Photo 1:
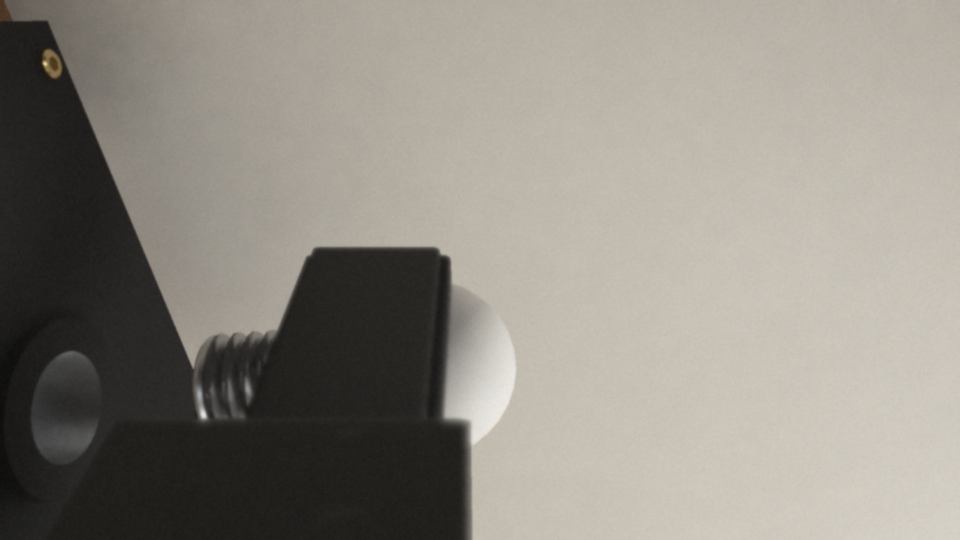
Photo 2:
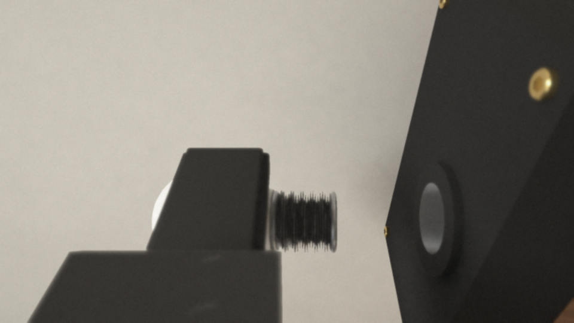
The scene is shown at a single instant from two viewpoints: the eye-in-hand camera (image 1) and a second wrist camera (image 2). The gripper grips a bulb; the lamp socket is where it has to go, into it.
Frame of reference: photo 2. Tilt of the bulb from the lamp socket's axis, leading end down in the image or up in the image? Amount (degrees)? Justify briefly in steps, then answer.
Leading end at (335, 221)
30 mm back along its center line: (226, 219)
If it were straight, that would be at (225, 216)
The difference has a component of 3.2 px down in the image
At about 3.69 px/mm, that's 3.2 / 3.69 = 0.9 mm
Its back end leans asin(0.9 / 30) = 2° that way, so its leading end points up in the image
=> Up, 2°

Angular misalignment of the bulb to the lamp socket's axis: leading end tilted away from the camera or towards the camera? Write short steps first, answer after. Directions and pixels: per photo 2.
Leading end at (335, 221)
30 mm back along its center line: (226, 219)
If it were straight, that would be at (225, 216)
The difference has a component of 0.8 px away from the camera
At about 0.78 px/mm, that's 0.8 / 0.78 = 1.0 mm
Its back end leans asin(1.0 / 30) = 2° that way, so its leading end points towards the camera
=> Towards

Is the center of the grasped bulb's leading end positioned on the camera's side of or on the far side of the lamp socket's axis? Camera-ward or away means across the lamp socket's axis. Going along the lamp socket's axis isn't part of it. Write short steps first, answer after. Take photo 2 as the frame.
Photo 2: leading end at (335, 221), lamp socket at (430, 217)
Photo 1: leading end at (213, 384), lamp socket at (69, 407)
Let g be the gap along the axis, d the offset away from photo 2's camera, and s the offset downward in photo 2
s ≈ 2.2 mm
In photo 2 it looks 23.8 mm out along the axis: 0.95 g + 0.33 d = 23.8
In photo 1 it looks -2.4 mm across the axis (down is positive): -1.0 d + 0.08 s = -2.4
Solving: g = 24.2 mm, d = 2.6 mm
=> Far side
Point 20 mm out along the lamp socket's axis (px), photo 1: (193, 400)
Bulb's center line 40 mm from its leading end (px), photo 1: (456, 364)
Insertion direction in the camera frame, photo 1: [-1.00, 0.04, -0.05]
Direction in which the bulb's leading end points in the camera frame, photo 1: [-1.00, 0.08, -0.03]
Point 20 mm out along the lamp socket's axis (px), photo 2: (353, 214)
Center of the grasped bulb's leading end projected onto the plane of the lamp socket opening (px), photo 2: (427, 226)
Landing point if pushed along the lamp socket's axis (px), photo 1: (61, 392)
